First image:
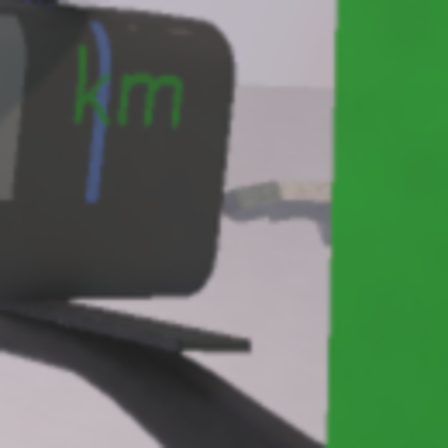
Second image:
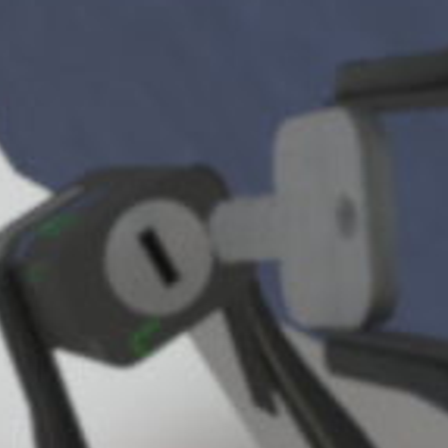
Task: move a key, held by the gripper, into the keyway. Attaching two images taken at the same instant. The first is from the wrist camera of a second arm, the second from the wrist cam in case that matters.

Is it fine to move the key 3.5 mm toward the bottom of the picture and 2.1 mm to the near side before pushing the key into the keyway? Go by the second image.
Not yet. Swing the key's rear end 4° toward the bottom of the picture and 3° to the far side, pivoting on its leading end. Twist it 29° counterclockwise, as seen from its rear end. Then make that move, and push it straight in.
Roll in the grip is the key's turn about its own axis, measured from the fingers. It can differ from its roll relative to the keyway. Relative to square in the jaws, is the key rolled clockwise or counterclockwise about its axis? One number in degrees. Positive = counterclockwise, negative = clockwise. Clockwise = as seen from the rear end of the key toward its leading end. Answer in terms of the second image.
+6
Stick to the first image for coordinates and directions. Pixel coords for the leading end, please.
(229, 202)
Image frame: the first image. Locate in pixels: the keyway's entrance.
(151, 157)
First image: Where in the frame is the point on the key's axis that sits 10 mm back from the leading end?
(306, 202)
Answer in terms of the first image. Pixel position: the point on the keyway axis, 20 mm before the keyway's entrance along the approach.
(325, 163)
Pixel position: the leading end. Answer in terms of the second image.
(217, 230)
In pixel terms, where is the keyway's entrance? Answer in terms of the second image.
(159, 257)
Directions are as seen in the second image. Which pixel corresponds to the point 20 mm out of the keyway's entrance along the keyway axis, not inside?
(230, 267)
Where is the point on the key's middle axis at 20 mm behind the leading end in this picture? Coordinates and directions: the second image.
(292, 222)
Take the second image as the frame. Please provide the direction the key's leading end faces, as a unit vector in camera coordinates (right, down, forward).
[-0.34, 0.16, 0.93]
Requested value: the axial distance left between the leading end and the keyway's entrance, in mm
10.6
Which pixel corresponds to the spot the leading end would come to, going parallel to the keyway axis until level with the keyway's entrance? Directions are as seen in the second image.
(180, 227)
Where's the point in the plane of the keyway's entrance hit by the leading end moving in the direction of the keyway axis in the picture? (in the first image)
(134, 200)
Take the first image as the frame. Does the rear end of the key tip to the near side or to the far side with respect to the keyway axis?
Far side
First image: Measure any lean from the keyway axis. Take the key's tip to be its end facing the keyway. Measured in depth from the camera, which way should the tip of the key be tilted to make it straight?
Away from the camera
